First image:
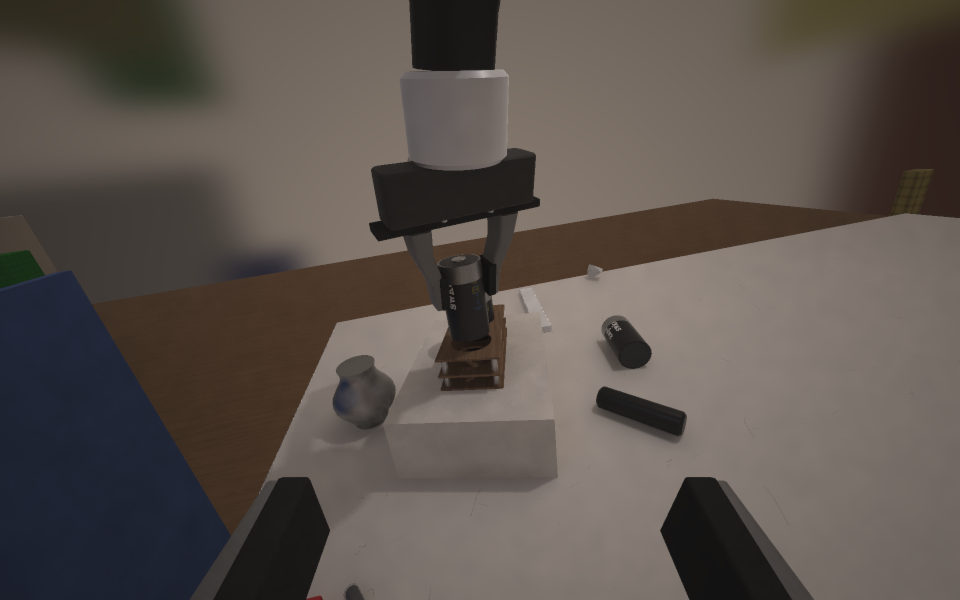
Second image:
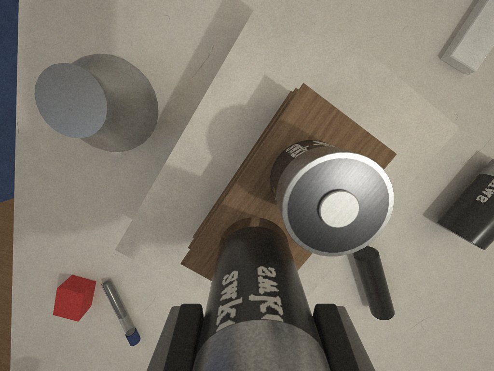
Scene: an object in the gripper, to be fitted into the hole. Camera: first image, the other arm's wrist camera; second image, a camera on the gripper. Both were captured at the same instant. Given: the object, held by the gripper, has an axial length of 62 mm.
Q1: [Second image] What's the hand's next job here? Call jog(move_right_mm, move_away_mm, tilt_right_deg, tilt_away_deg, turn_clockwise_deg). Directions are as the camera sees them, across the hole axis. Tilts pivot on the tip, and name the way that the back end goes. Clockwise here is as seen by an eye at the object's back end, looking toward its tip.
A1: jog(0.0, 0.0, 0, 0, 0)

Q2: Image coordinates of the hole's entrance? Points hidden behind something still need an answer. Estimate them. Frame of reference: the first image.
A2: [471, 341]

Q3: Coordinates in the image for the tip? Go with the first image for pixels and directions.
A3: [469, 331]

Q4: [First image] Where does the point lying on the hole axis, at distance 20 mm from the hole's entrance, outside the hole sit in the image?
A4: [468, 319]

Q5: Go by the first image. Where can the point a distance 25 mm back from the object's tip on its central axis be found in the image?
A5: [465, 304]

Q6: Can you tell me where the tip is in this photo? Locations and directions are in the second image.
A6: [254, 259]

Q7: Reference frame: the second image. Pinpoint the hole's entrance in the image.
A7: [254, 249]

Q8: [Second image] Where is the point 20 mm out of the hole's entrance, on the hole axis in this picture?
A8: [255, 277]

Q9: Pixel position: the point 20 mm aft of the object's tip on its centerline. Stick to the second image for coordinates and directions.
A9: [256, 292]

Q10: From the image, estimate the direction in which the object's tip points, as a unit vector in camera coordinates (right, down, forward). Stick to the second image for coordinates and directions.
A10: [0.00, -0.28, 0.96]

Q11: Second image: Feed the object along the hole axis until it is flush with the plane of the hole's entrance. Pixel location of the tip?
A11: [253, 249]

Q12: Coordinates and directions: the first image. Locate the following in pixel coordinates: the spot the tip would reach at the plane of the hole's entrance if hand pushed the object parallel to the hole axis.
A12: [471, 341]
